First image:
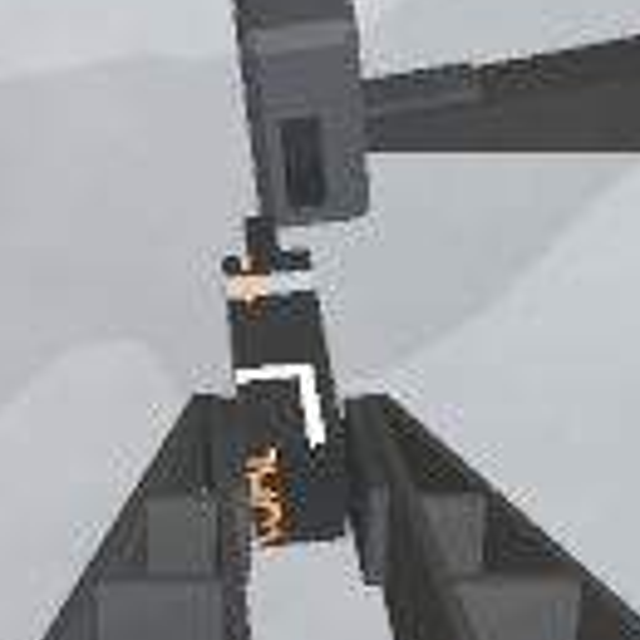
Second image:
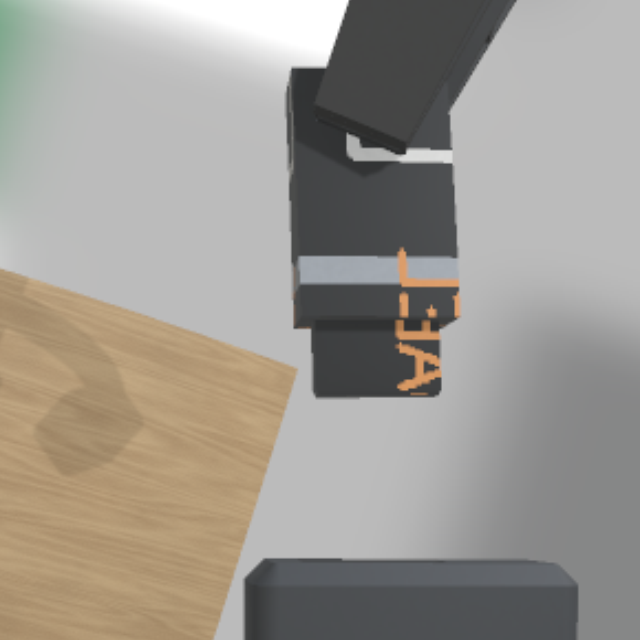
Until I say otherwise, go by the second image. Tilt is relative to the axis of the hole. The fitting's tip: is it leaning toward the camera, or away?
away
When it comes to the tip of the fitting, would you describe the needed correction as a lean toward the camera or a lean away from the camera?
Toward
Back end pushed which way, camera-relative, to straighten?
Away from the camera.
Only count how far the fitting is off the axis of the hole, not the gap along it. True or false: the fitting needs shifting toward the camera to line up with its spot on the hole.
True
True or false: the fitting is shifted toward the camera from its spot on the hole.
False
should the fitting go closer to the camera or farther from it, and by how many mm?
closer to the camera, 6.9 mm
